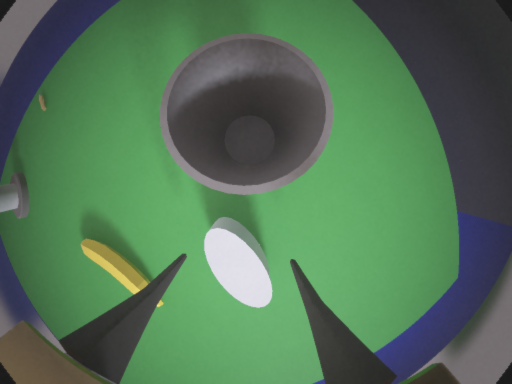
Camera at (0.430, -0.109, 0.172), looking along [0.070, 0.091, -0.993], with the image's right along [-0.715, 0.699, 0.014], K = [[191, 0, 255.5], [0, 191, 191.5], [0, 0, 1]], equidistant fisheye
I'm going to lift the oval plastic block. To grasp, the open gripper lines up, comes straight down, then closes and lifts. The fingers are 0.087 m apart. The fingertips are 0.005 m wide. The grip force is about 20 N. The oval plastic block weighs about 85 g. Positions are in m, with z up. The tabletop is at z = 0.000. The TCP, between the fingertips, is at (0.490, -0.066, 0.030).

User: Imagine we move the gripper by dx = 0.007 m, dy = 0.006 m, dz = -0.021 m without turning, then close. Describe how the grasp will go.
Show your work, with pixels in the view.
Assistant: Open fingertips: (193, 255) and (284, 259)
Their height above the table: 0.010 m
Way in: clear.
The fingers overlap it by 0.026 m from their tips.
Width at the pads: 0.047 m
Once gripped, the pads press on it about 20° from head-on.
Weight: about 85 g
Center of mass: (240, 262), 0.000 m horizontally from the middle of where it's gripped
The pads can hold that.
Answer: It's held firmly, and lifts cleanly.
